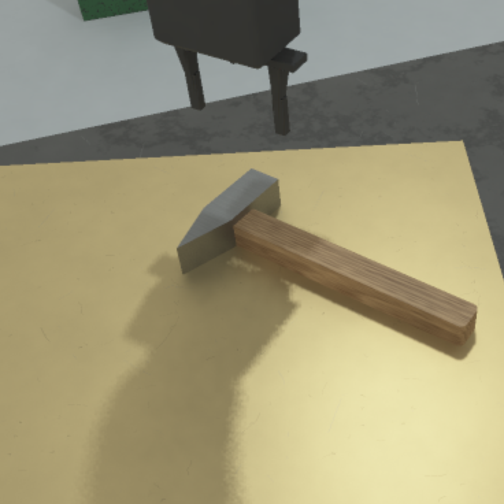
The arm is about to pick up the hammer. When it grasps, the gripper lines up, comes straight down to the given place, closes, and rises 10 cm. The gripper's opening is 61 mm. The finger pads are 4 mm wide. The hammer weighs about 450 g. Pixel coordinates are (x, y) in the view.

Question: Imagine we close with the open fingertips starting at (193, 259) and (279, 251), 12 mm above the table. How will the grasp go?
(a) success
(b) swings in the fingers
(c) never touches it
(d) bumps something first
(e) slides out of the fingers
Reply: d
